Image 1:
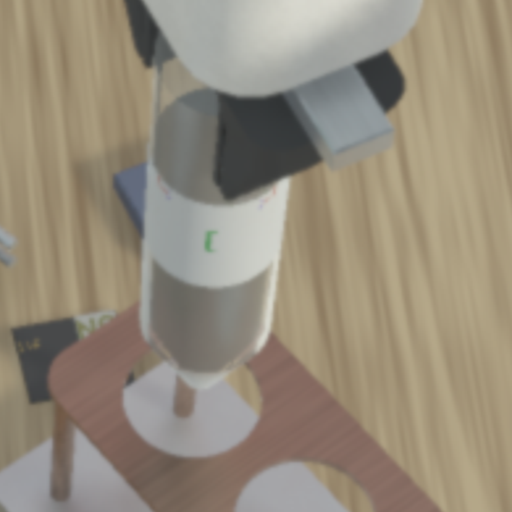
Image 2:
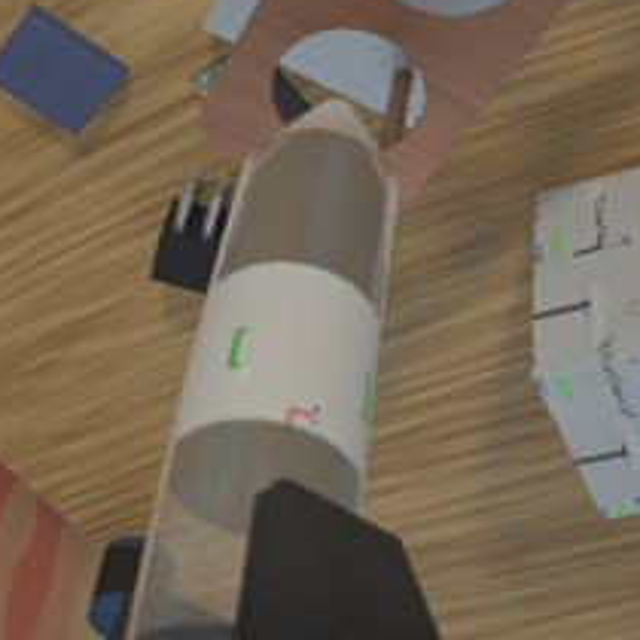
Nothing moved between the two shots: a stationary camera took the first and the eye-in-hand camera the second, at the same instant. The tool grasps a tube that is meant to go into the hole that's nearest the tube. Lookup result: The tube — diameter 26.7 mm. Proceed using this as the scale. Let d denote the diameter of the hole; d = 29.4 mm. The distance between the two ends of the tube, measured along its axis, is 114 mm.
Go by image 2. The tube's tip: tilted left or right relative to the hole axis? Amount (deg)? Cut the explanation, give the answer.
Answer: Left, 1 degree

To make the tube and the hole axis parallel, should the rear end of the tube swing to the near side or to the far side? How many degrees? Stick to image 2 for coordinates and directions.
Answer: Near side, 1 degree

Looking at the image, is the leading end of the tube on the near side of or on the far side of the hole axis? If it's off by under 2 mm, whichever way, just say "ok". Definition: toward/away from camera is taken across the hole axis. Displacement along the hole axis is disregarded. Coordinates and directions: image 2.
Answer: ok
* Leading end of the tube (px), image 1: (199, 375)
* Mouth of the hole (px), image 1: (192, 396)
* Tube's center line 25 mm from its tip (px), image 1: (205, 313)
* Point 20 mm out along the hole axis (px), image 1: (198, 347)
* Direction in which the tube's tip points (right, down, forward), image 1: [0.05, 0.46, 0.89]
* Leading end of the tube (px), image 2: (336, 114)
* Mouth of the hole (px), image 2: (347, 95)
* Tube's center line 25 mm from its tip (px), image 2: (317, 196)
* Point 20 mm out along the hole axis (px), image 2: (331, 154)
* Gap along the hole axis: 8 mm
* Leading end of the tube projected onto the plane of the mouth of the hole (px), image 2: (342, 92)
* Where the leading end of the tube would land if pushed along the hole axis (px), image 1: (197, 394)
